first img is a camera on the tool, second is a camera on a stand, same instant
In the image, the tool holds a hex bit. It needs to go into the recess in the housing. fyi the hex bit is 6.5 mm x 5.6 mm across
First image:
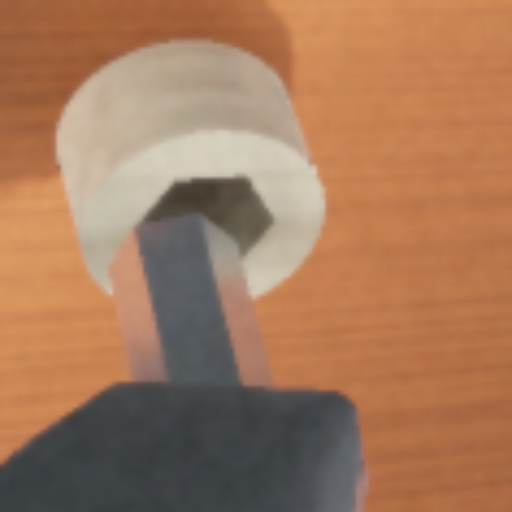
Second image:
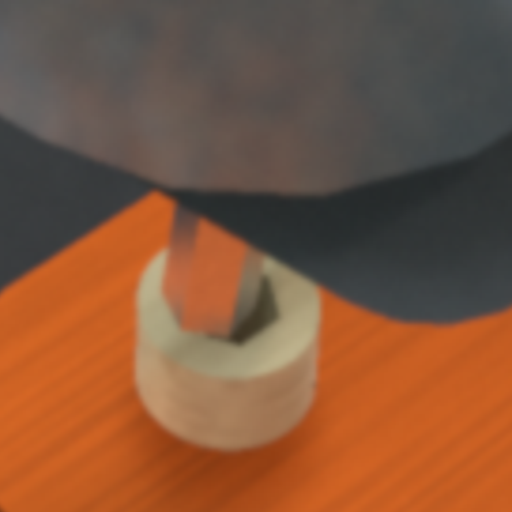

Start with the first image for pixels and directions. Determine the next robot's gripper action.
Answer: Swing the hex bit's tail end 2 degrees right and 6 degrees towards the camera, pivoting on its tip. Twist it 13 degrees clockwise, as seen from its tail end. Shift the hex bit 2 mm right and 1 mm away from the camera. Then slide it straight in.
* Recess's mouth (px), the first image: (205, 225)
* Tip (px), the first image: (171, 249)
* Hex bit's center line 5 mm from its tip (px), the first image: (188, 322)
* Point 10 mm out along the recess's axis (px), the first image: (245, 355)
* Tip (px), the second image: (207, 302)
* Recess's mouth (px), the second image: (228, 302)
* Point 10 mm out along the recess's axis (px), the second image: (233, 206)
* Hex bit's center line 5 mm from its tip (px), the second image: (215, 260)
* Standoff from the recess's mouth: 2 mm
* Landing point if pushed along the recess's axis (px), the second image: (206, 318)
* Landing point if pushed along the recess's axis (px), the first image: (164, 227)
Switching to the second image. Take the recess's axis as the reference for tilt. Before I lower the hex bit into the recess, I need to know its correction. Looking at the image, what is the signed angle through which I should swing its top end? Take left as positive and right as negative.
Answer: 5°
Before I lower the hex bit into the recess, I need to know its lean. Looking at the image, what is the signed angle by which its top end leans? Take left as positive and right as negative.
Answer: -5°
